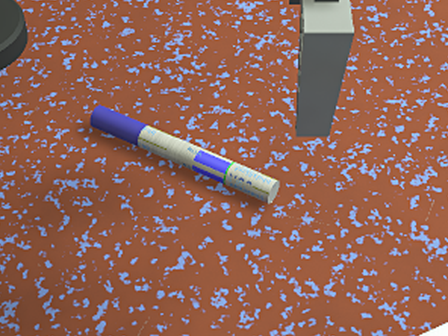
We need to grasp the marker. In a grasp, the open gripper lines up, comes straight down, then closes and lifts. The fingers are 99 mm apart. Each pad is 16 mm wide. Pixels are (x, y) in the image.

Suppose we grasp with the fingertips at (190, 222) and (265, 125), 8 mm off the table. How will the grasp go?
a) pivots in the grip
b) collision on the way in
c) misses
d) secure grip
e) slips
d
